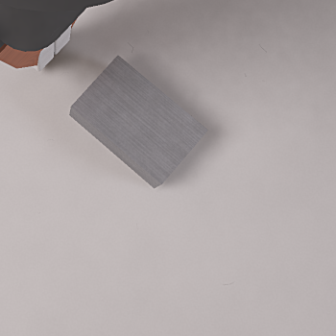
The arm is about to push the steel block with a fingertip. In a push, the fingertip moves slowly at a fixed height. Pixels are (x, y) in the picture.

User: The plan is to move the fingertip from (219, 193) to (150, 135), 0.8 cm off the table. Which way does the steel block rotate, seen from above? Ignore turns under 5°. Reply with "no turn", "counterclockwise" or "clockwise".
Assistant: no turn
